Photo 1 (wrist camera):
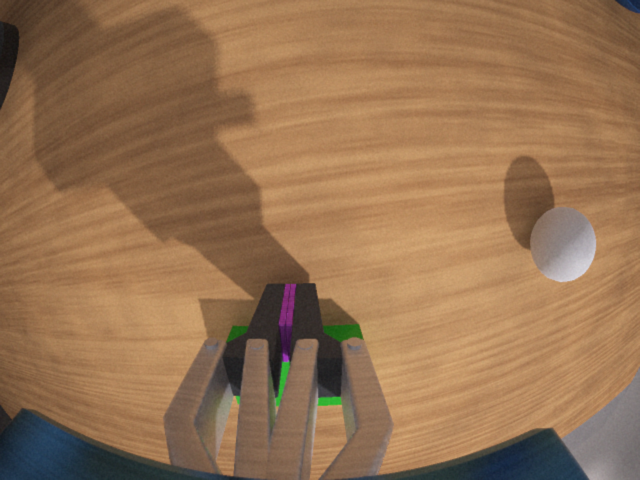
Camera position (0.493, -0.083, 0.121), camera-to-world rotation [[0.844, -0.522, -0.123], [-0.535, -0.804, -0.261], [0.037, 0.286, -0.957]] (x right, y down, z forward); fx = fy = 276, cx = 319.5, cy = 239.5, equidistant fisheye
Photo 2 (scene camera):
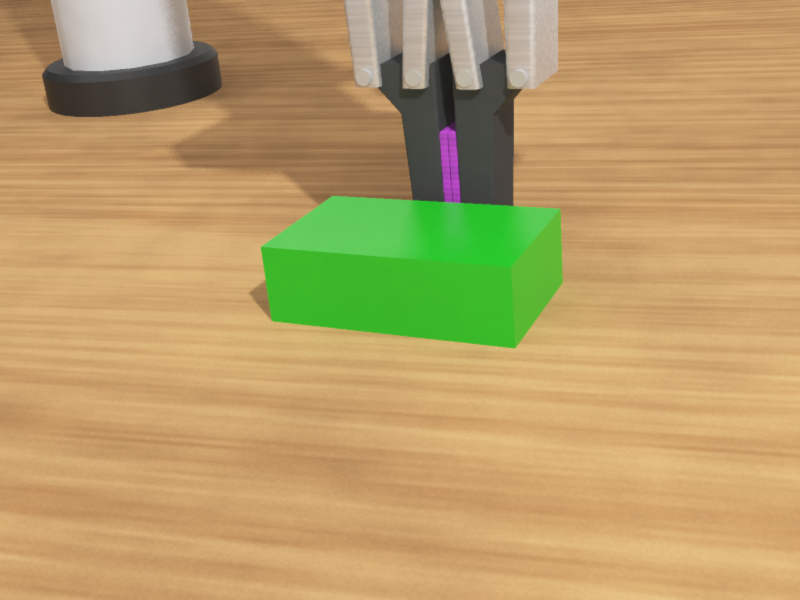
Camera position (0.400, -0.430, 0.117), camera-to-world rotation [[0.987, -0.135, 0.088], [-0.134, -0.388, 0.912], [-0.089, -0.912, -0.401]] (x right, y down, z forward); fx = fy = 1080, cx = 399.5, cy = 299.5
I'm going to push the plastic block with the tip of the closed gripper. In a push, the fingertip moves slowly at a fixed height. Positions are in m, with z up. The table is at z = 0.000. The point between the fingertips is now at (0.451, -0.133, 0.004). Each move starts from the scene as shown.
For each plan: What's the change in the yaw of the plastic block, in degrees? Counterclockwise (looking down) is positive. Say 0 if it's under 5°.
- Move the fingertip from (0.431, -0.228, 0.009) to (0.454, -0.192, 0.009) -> 22
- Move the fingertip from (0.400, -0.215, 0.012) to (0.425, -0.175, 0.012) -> 0
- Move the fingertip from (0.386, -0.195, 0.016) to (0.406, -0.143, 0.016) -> -43
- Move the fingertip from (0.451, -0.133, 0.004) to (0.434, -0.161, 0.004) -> 0
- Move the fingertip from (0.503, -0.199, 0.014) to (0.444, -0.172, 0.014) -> 0
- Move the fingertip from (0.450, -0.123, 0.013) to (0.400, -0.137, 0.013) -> 25
